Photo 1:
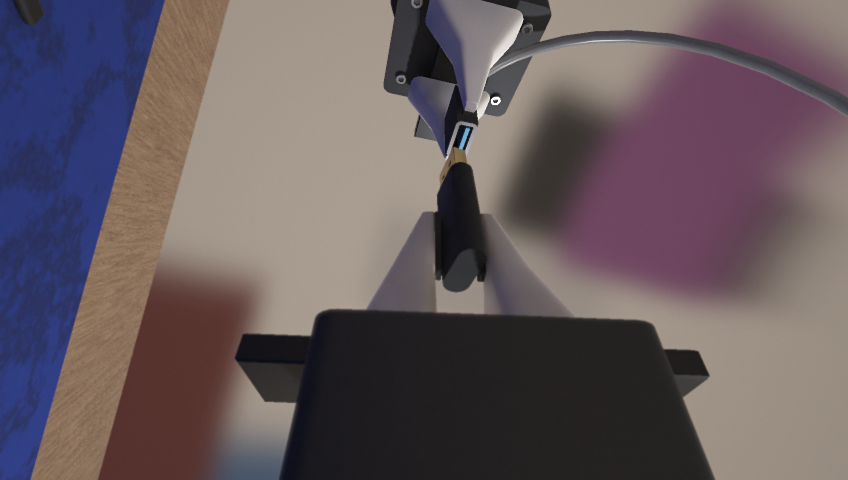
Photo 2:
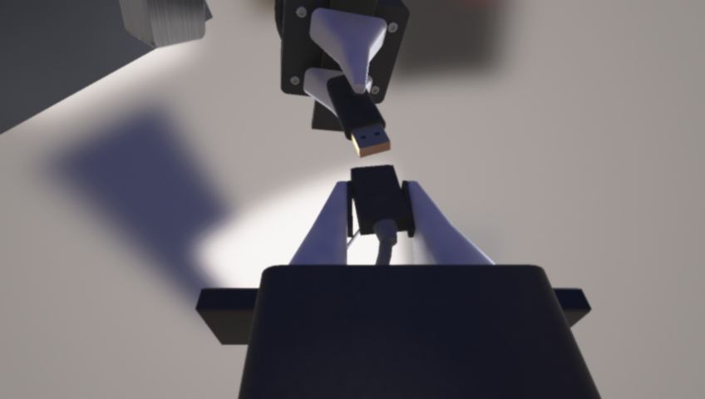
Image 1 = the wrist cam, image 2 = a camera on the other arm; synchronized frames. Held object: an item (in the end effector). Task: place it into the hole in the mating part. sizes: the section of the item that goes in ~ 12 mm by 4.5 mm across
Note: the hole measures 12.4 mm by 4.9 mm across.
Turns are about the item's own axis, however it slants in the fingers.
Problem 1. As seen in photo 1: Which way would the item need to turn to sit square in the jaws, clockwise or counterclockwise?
Counterclockwise

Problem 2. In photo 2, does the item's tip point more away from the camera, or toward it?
Toward
